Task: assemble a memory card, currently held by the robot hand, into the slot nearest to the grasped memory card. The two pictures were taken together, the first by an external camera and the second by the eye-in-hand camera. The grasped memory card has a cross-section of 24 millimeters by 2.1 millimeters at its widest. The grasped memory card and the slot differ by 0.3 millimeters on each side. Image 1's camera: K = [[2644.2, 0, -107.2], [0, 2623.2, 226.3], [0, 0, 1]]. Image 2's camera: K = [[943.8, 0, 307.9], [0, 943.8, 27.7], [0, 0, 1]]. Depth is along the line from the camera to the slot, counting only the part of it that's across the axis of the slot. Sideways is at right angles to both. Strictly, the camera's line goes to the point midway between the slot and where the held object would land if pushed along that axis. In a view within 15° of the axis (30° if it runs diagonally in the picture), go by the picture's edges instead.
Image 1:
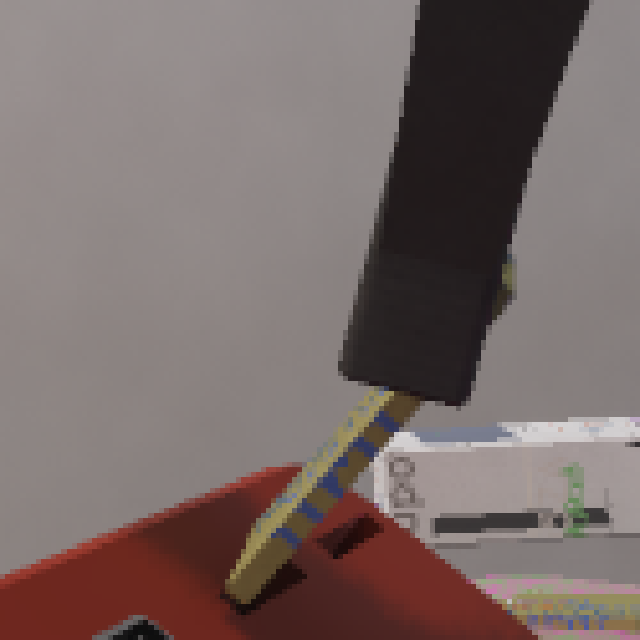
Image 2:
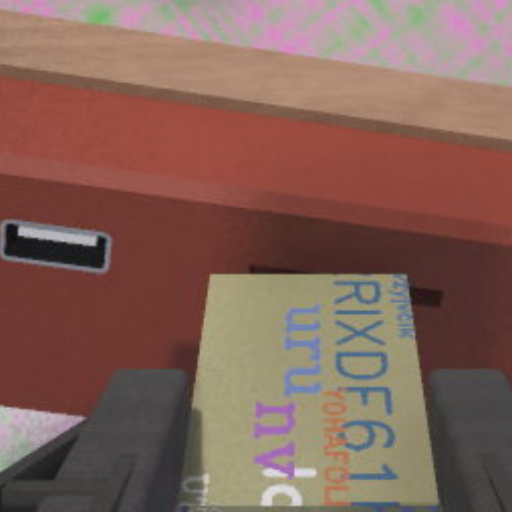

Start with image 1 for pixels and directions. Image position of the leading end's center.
(249, 564)
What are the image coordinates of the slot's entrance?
(265, 585)
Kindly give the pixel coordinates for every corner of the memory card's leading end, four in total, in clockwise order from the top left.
(254, 525), (273, 540), (245, 607), (224, 590)
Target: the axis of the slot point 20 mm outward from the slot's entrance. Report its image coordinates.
(411, 400)
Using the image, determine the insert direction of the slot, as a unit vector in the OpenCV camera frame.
[-0.57, 0.79, 0.22]
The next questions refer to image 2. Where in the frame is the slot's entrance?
(346, 286)
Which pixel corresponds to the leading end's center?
(308, 280)
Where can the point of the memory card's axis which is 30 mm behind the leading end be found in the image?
(308, 493)
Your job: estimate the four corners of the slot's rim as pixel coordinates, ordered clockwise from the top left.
(250, 264), (444, 291), (439, 308), (247, 281)
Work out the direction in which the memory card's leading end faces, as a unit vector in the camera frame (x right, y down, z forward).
[0.00, -0.43, 0.90]
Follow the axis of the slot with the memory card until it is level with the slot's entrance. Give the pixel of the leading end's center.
(308, 270)
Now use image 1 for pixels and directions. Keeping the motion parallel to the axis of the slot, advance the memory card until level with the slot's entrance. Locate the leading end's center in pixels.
(236, 581)
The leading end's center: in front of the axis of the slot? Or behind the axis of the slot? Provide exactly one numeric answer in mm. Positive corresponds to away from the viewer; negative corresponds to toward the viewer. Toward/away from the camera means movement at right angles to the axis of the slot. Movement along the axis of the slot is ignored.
-4.9
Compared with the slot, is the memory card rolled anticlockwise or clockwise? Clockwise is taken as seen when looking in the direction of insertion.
anticlockwise
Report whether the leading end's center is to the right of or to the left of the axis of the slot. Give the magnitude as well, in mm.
left, 2.0 mm
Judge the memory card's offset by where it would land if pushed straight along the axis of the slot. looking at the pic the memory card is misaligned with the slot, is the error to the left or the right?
to the left
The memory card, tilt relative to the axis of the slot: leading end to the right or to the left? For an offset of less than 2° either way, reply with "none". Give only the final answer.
left
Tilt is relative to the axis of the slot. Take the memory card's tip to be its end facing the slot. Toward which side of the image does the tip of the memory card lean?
Left
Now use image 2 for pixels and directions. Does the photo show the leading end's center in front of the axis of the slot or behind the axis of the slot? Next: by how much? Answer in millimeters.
in front, 2.5 mm
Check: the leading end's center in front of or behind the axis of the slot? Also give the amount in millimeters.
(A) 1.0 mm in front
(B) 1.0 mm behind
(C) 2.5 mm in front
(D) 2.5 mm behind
C
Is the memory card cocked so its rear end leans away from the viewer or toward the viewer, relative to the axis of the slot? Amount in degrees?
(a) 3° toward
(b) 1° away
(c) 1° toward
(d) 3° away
d
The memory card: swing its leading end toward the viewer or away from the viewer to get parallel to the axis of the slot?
away
